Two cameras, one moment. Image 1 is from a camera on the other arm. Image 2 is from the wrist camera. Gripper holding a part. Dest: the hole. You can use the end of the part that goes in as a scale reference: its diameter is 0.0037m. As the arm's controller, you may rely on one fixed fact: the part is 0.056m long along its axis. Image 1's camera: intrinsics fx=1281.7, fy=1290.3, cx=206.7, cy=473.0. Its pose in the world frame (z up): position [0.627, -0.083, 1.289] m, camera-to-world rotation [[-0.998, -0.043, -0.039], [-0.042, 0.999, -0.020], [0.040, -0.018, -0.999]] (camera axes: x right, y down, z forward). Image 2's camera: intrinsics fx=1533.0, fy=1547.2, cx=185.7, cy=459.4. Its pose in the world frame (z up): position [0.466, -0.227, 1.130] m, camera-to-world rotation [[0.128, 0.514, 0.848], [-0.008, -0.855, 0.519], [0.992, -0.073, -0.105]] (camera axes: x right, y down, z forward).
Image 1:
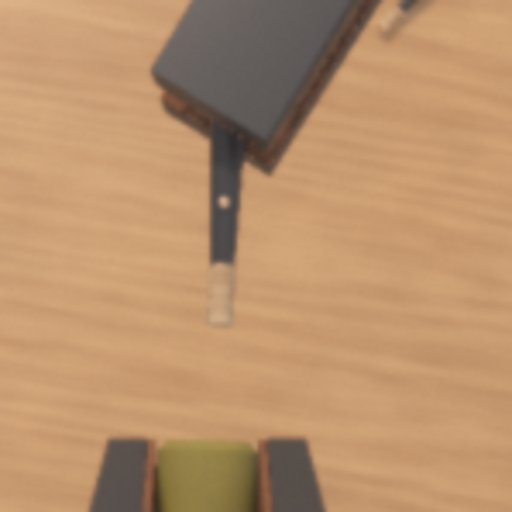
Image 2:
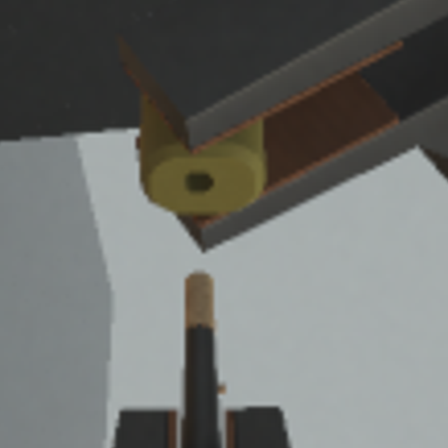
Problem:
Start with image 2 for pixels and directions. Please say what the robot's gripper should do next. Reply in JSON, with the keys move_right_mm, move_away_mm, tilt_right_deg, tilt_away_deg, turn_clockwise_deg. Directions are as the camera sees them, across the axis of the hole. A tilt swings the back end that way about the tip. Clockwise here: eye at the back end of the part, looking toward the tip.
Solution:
{"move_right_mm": 0.0, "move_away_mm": 0.0, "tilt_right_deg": 0, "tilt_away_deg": 0, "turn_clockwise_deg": 0}
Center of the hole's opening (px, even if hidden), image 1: (214, 442)
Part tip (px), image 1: (219, 325)
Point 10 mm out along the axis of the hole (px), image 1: (217, 369)
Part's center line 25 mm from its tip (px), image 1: (227, 144)
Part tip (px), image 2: (199, 280)
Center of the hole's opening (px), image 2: (198, 182)
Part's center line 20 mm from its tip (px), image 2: (200, 414)
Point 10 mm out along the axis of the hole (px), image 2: (198, 242)
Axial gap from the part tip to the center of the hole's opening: 16.1 mm
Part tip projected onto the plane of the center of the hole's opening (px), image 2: (198, 182)
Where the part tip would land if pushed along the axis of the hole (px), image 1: (214, 442)
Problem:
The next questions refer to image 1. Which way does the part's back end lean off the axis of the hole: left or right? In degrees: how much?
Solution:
0°
